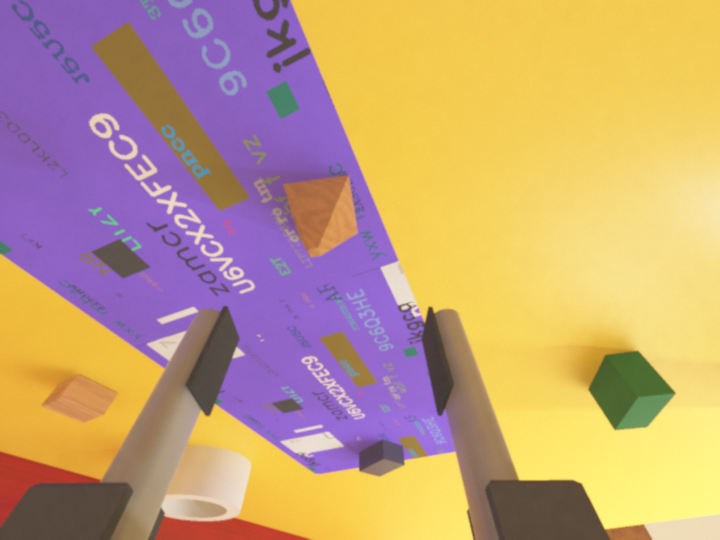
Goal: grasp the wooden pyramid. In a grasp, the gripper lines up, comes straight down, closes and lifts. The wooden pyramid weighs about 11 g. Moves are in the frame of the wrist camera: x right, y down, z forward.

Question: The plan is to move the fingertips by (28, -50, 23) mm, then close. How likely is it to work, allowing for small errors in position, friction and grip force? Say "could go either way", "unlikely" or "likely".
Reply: unlikely
